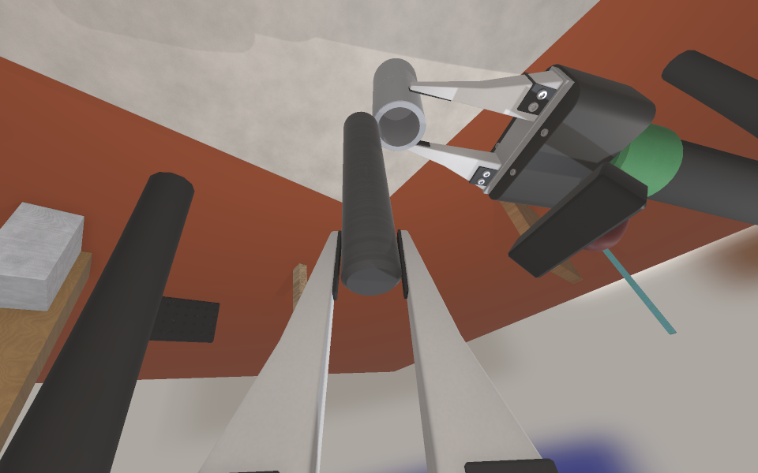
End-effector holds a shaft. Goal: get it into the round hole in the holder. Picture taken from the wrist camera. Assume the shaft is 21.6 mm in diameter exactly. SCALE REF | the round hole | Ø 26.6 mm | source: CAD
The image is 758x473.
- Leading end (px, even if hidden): [361, 127]
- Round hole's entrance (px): [398, 128]
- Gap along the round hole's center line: 3 mm
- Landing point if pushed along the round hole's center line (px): [361, 125]
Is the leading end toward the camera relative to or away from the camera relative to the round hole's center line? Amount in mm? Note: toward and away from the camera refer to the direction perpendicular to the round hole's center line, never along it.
2 mm toward
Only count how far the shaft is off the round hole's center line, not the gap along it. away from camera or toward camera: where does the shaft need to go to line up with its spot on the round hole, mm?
away from camera, 2 mm
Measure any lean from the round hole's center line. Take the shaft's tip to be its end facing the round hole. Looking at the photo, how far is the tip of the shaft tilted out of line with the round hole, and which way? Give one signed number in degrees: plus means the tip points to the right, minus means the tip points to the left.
-4°
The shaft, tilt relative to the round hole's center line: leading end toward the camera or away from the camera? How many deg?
3° away
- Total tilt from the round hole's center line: 5°
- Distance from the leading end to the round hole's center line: 24 mm
